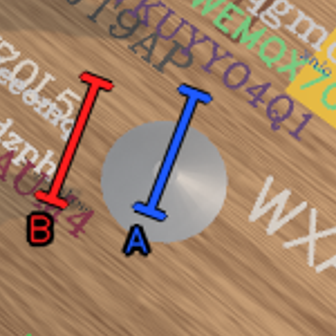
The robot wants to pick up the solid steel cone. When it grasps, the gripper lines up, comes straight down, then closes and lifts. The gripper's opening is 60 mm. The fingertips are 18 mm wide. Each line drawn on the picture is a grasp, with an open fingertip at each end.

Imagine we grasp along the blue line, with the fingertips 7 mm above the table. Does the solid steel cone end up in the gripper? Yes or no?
No
